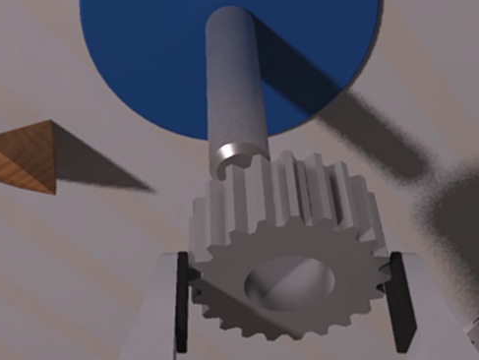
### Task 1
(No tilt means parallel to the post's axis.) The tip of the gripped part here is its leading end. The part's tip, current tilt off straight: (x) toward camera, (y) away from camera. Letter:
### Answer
x
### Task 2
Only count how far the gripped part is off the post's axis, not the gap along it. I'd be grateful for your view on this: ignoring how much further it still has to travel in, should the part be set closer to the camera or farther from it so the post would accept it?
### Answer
closer
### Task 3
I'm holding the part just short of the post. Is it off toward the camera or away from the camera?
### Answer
It's off away from the camera.
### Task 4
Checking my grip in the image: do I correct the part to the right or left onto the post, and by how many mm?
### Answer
Left, 7 mm
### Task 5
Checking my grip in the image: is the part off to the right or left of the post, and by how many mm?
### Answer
Right, 7 mm
